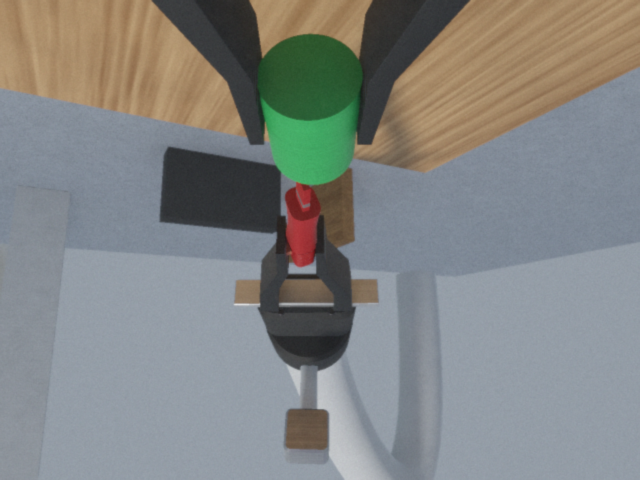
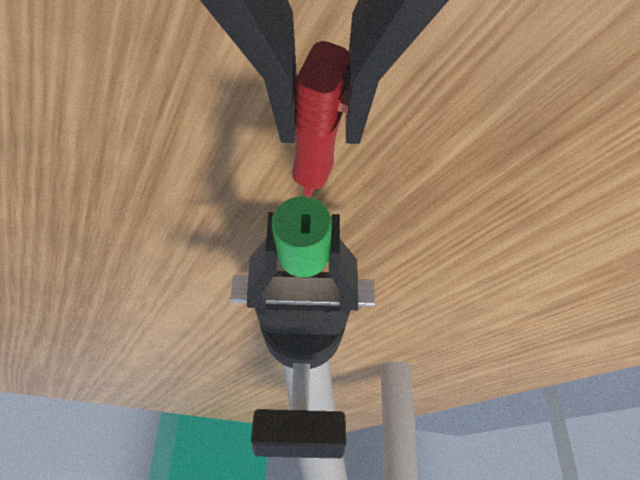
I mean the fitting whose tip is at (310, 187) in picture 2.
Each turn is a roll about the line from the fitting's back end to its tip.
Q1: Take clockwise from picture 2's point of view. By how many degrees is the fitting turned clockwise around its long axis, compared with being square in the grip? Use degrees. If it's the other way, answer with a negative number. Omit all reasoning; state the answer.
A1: +21
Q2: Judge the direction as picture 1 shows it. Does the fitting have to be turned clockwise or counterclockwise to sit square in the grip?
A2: clockwise
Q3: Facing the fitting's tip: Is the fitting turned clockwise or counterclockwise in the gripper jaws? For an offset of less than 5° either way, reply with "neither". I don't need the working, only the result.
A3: counterclockwise
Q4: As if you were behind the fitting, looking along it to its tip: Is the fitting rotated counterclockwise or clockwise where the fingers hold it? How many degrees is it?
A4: clockwise, 21°
